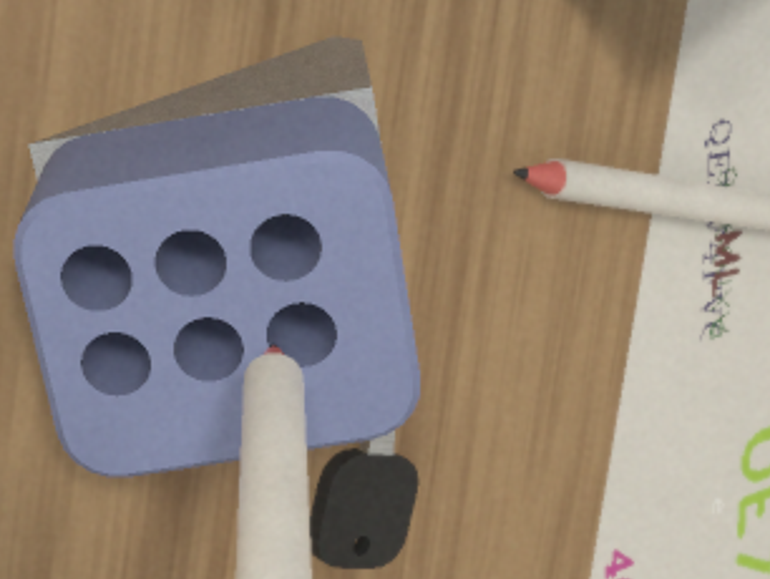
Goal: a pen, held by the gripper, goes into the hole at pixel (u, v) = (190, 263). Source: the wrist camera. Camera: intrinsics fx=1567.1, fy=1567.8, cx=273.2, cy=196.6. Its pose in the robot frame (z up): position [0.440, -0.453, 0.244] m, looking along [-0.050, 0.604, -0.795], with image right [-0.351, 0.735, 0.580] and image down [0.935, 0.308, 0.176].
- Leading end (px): [273, 346]
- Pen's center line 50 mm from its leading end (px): [273, 539]
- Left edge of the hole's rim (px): [154, 261]
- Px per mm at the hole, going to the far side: 6.6
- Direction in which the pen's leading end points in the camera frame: [0.00, -0.33, 0.94]
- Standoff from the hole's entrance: 6.0 mm
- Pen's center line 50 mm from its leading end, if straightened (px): [273, 539]
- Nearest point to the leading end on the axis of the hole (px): [188, 279]
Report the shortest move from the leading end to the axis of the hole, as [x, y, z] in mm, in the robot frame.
[-4.5, -13.5, -5.8]
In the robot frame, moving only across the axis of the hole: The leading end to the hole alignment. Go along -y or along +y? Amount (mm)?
-y, 13.5 mm
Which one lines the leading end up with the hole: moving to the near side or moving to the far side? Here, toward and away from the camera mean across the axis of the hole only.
Near side
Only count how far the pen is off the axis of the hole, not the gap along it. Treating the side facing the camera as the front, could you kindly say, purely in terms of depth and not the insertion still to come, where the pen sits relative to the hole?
Behind it
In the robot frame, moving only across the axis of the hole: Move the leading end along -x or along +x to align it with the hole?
-x
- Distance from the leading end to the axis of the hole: 15.4 mm
